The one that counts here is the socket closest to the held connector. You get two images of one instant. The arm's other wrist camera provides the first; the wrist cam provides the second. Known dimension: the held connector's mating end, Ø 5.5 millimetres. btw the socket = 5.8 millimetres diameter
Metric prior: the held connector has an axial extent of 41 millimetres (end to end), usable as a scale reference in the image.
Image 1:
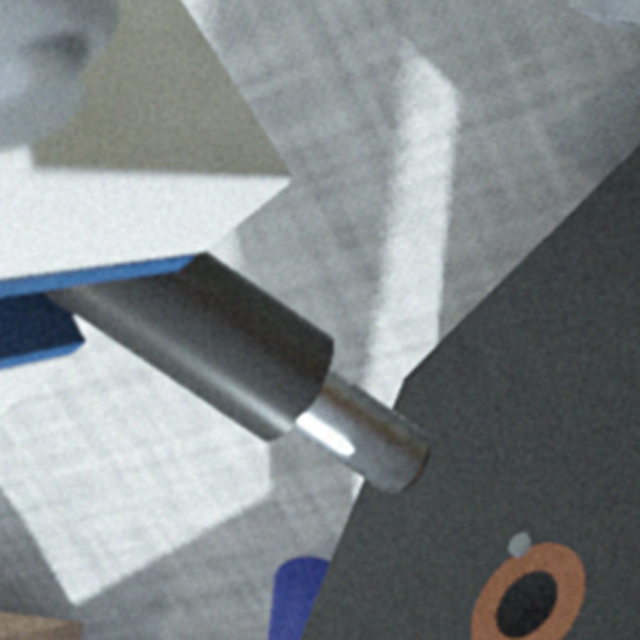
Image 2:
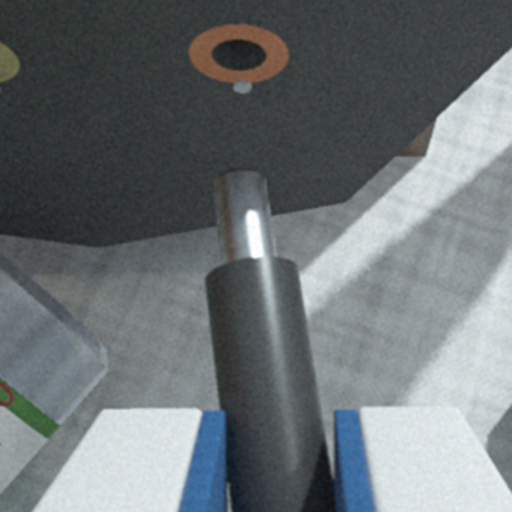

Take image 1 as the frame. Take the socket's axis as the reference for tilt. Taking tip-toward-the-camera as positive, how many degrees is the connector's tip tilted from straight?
4 degrees
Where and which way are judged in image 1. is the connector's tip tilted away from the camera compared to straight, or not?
no
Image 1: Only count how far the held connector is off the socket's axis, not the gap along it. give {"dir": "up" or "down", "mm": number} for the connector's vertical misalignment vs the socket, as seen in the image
{"dir": "up", "mm": 2.1}
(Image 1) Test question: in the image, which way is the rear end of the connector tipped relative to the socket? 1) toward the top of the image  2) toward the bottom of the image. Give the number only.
2
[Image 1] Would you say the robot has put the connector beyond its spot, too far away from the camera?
Yes
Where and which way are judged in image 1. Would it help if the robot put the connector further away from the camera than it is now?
No
